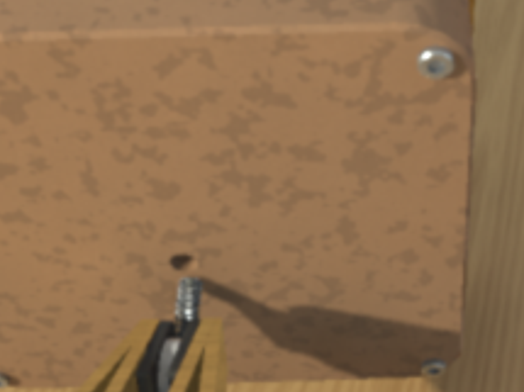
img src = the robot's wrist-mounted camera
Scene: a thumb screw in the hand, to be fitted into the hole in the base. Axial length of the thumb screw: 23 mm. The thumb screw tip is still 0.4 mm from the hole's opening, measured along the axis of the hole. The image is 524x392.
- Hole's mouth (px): (183, 262)
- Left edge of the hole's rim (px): (169, 260)
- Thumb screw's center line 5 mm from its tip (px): (188, 309)
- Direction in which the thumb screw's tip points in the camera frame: [-0.01, -0.88, 0.48]
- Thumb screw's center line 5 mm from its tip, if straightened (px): (187, 306)
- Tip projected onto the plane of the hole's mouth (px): (191, 279)
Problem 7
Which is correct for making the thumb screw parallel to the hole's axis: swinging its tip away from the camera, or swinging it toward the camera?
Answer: Away
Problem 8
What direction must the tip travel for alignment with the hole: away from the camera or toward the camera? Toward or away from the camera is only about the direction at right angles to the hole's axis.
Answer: Toward
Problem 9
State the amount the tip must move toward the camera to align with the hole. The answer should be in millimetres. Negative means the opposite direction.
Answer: 4
